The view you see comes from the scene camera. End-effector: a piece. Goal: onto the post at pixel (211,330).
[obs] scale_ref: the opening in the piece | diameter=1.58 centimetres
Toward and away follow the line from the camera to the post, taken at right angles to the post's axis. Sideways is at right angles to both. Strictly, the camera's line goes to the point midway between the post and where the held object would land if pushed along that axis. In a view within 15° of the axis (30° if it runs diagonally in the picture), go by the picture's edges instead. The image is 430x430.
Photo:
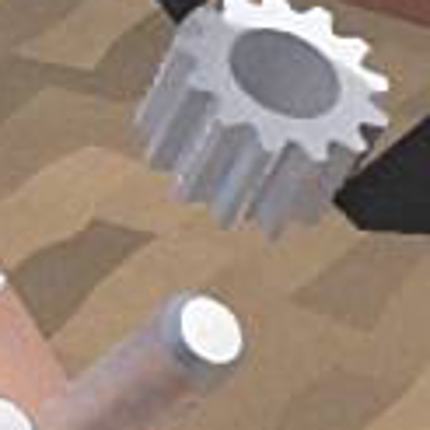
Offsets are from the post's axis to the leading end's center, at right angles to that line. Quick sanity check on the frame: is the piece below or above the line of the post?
Above
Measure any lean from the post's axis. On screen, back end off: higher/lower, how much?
Higher, 14°
